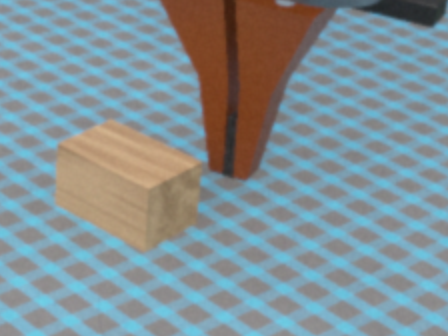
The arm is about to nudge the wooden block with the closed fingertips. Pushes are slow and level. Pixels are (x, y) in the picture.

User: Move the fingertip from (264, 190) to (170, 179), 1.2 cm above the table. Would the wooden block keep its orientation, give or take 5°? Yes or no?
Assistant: Yes

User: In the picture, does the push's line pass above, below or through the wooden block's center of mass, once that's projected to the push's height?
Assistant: Through it

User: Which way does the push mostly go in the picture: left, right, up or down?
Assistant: left
